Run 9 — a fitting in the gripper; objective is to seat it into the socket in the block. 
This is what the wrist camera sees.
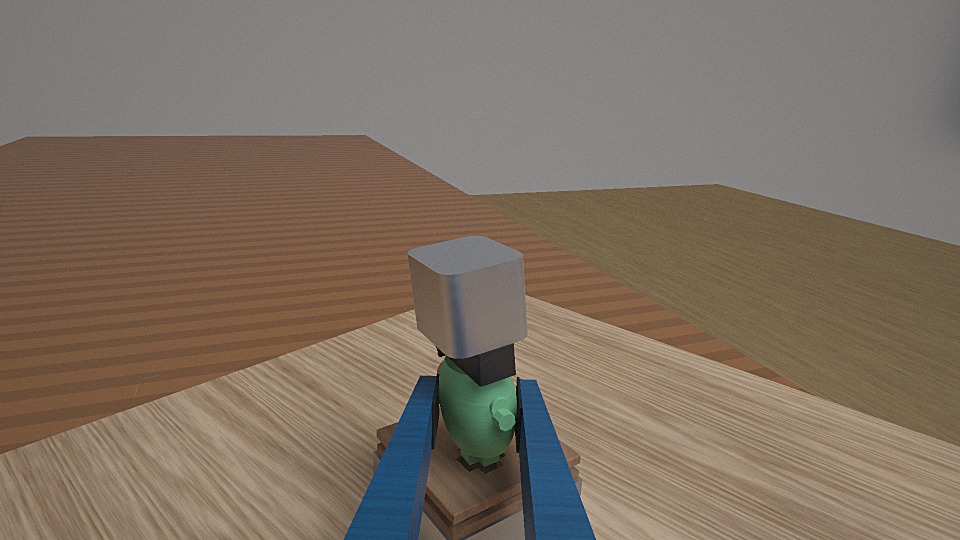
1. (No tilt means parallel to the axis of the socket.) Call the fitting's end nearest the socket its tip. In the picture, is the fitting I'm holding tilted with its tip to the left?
No
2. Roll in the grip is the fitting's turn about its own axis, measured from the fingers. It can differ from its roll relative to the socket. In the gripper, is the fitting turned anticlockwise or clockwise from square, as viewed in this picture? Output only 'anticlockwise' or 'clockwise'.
anticlockwise
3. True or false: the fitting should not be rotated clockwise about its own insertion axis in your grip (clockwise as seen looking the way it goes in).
False
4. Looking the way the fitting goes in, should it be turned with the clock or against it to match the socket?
Against it
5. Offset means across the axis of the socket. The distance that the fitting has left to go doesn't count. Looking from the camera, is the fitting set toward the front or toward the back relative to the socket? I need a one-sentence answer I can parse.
It is set toward the front.
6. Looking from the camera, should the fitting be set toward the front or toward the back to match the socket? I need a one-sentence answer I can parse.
It should be set toward the back.
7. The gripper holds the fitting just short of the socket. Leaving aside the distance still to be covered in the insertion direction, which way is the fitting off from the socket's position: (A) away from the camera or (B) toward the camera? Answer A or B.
B
